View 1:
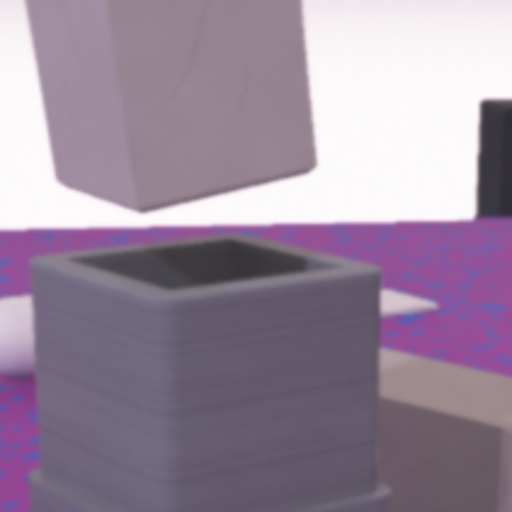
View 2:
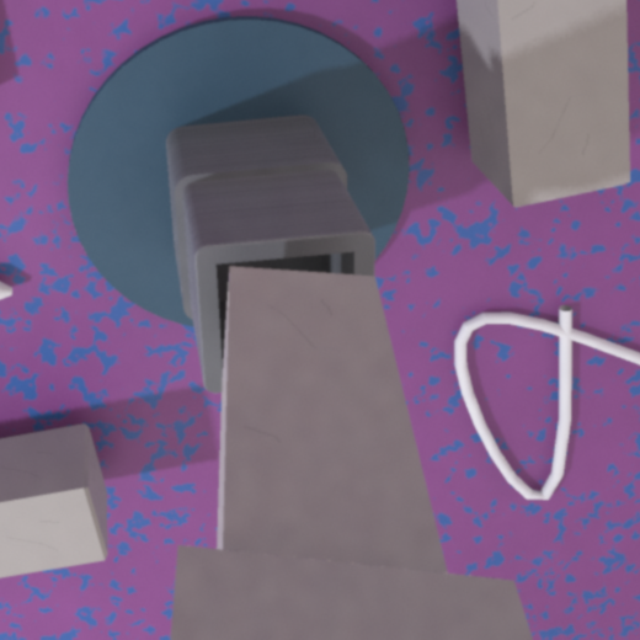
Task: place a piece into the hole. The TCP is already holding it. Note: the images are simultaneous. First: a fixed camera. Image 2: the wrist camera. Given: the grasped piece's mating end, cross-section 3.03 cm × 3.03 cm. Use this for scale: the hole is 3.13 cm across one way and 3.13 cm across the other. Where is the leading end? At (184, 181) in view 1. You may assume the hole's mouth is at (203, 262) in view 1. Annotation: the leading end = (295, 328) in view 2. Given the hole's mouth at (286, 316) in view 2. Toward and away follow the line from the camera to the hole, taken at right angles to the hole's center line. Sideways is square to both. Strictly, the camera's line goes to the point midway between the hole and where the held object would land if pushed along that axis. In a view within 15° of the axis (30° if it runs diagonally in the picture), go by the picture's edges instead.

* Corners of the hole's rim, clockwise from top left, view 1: (63, 258), (230, 238), (346, 266), (170, 290)
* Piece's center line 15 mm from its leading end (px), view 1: (171, 81)
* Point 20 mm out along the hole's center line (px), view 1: (200, 128)
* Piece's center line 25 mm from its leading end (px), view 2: (301, 400)
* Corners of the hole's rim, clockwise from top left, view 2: (216, 264), (354, 251), (353, 366), (222, 377)
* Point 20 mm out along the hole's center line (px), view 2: (303, 367)
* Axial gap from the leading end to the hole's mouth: 11.6 mm
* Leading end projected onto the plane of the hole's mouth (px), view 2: (285, 299)
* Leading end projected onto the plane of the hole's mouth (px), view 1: (186, 258)

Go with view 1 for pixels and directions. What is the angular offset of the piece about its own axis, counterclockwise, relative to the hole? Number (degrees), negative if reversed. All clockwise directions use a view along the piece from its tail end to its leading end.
-5.8

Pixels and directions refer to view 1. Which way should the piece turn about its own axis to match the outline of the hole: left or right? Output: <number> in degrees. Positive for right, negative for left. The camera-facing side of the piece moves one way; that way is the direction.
5.8

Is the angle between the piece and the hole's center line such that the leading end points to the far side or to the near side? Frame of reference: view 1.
Far side

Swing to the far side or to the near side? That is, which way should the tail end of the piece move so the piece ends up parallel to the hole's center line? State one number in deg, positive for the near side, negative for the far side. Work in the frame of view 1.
-4.4

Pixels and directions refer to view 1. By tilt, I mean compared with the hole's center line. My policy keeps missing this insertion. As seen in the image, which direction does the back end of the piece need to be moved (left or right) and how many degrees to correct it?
Right, 6.6 degrees

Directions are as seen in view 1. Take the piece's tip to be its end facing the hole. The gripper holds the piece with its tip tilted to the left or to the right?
The tip is tilted to the right.

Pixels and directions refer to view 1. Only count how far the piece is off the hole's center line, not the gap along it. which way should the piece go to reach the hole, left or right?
right

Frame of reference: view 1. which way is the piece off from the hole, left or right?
left

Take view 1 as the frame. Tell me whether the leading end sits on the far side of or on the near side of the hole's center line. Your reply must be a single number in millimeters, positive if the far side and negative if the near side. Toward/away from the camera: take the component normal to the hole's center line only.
3.8

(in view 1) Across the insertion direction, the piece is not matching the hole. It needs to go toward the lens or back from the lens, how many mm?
Toward the lens, 3.8 mm.
